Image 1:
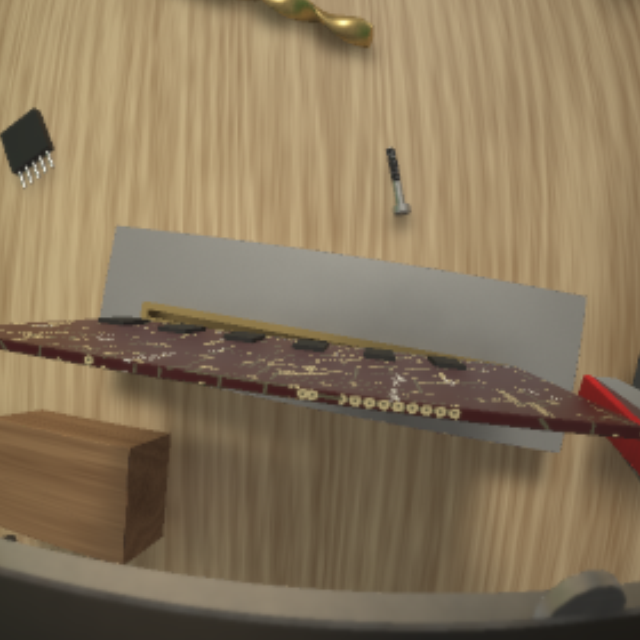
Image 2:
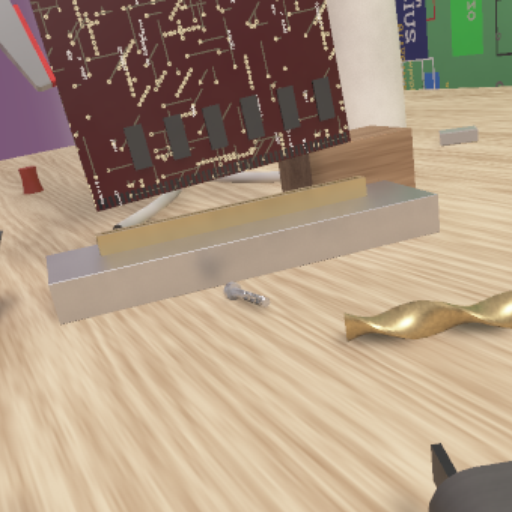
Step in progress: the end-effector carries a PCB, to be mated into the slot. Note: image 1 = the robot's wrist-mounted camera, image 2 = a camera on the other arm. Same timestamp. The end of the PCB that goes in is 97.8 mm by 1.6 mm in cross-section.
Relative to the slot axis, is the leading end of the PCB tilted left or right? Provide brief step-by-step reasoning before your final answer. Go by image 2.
Leading end at (229, 175)
50 mm back along its center line: (192, 25)
If it were straight, that would be at (202, 22)
The difference has a component of 10.4 px left
At about 3.01 px/mm, that's 10.4 / 3.01 = 3.5 mm
Its tail end leans asin(3.5 / 50) = 4° that way, so its leading end points right
Answer: right

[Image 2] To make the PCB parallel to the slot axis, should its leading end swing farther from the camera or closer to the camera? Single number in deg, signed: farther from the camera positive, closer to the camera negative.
3

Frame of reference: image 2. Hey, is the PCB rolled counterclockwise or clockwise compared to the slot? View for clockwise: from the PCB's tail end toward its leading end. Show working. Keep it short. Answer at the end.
Across its leading end, its midline runs from (104, 210) to (344, 143)
Matched to the slot, that would run from (103, 209) to (346, 143)
So it's rolled about 3° counterclockwise
Answer: counterclockwise

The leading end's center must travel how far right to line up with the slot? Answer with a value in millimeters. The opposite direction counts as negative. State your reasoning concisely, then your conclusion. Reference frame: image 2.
Leading end at (229, 175), slot at (234, 204)
Gap along the axis ≈ 10.6 mm
Pushed straight in, it lands at (234, 204)
Its miss has a component of 0.1 px left
Scale that way ≈ 2.73 px/mm
Offset = 0.1 / 2.73 = 0.0 mm
Answer: 0.0
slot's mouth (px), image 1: (319, 344)
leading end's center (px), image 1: (313, 344)
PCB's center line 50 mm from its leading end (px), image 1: (279, 370)
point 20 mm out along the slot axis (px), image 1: (307, 343)
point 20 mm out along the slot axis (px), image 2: (224, 148)
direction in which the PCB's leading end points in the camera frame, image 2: [0.23, 0.90, 0.36]
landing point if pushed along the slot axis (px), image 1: (319, 344)
